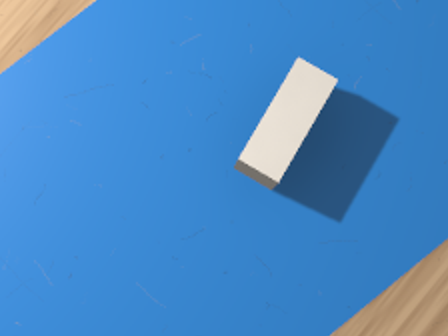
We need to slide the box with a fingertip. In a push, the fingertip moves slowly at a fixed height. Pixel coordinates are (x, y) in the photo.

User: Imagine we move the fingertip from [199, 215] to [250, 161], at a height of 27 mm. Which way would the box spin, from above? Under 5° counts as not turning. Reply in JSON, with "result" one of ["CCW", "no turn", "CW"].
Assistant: {"result": "no turn"}
